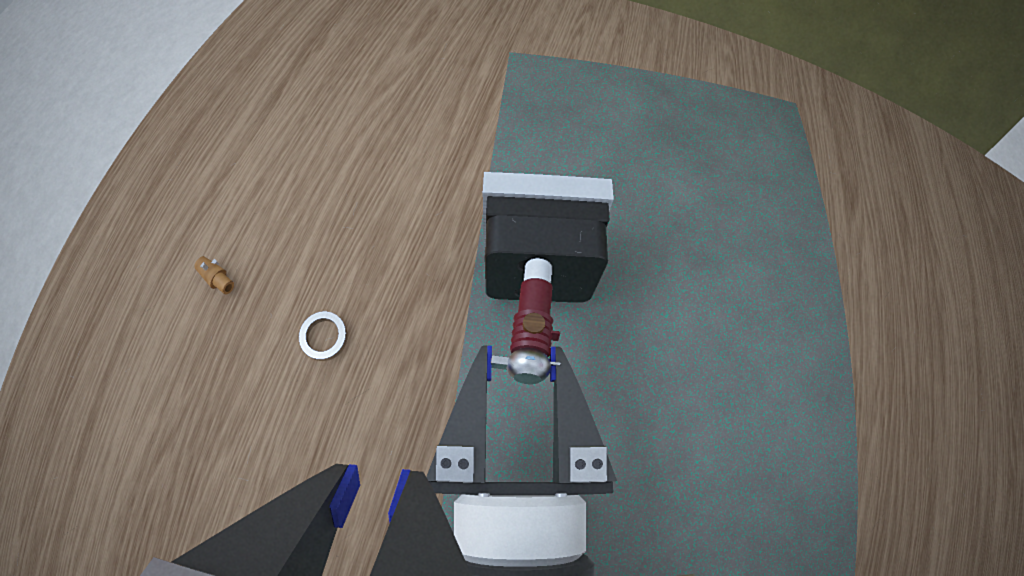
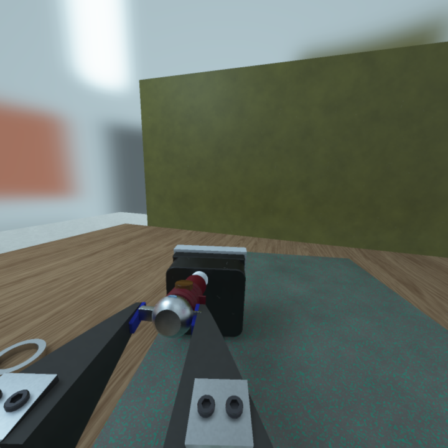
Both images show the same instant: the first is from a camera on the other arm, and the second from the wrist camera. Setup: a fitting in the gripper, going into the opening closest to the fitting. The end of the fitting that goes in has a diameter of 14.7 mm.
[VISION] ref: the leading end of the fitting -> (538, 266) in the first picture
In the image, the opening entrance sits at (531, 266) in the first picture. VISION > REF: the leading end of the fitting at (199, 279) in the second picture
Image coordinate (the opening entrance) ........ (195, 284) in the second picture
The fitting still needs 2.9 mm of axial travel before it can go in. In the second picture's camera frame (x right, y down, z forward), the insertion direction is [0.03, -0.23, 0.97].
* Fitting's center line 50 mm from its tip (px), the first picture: (530, 346)

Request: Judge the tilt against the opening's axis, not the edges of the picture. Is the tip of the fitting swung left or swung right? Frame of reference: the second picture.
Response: It's swung right.
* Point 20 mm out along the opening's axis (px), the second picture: (191, 297)

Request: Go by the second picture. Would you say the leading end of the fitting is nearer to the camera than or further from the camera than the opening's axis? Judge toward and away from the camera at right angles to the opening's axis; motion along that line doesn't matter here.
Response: Nearer
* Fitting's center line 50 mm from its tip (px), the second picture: (179, 306)
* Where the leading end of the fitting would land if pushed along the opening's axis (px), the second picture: (200, 277)

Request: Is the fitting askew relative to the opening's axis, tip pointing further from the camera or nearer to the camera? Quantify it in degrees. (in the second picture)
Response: Further, 7.5°
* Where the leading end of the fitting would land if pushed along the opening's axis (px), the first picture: (538, 261)

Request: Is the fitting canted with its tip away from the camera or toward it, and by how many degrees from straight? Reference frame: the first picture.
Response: Tip away from the camera, 9.6°

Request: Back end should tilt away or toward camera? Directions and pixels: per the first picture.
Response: away
